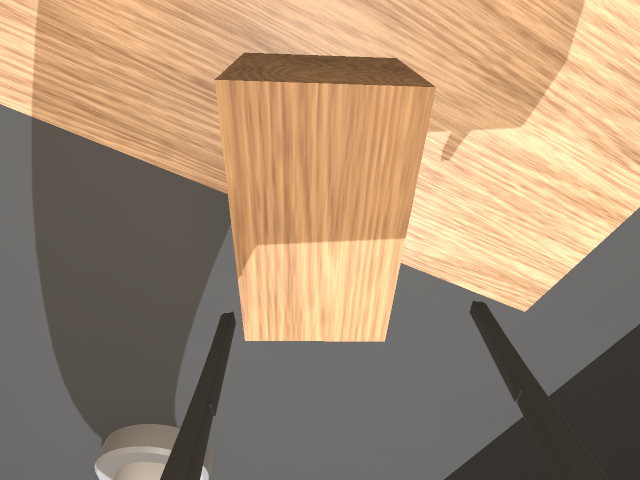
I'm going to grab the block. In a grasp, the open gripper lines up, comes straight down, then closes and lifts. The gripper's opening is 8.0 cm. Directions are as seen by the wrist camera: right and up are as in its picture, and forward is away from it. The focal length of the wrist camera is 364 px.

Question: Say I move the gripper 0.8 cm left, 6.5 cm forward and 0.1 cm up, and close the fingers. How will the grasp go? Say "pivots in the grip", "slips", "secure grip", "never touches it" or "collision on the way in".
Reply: slips

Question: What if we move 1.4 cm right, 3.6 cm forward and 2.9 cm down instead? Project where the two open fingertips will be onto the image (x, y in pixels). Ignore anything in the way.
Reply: (286, 367) and (469, 358)

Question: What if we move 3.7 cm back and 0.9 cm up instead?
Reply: (198, 310) and (535, 295)
